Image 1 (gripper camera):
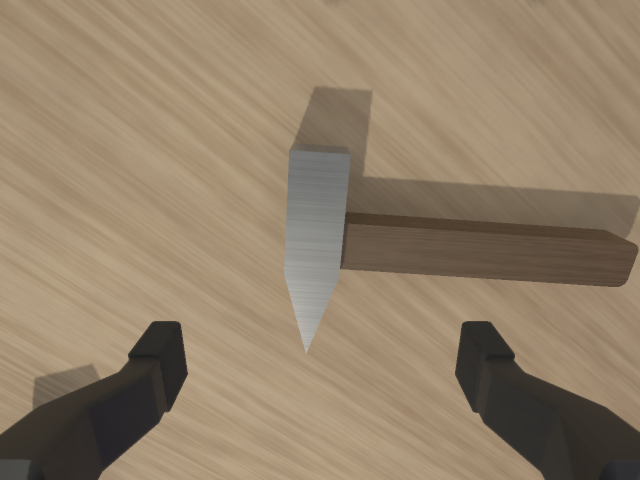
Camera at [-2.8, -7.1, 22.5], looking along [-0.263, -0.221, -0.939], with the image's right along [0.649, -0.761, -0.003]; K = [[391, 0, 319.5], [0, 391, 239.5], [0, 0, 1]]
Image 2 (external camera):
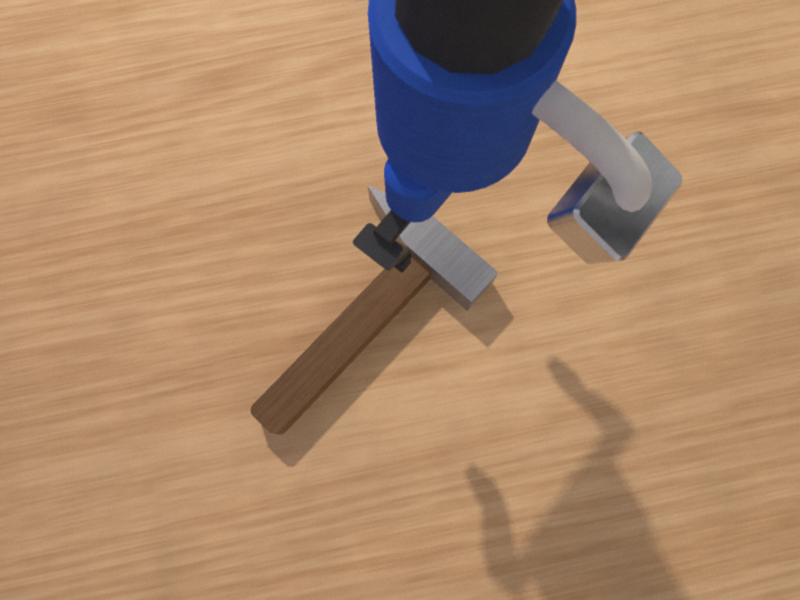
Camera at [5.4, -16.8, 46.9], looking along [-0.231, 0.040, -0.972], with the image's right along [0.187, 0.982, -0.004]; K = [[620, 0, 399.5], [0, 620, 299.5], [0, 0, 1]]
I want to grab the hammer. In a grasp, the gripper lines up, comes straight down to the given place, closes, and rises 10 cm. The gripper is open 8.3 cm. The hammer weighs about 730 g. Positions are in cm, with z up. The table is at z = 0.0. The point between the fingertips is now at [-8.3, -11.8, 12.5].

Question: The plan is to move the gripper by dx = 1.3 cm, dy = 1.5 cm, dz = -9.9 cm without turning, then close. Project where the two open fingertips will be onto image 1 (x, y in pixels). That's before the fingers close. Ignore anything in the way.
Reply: [236, 203] and [393, 203]

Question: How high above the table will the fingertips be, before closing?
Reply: 2.6 cm

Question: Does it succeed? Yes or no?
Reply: Yes

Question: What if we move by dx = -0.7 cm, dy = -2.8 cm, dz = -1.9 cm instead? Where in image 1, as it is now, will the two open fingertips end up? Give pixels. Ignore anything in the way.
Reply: [254, 369] and [478, 370]
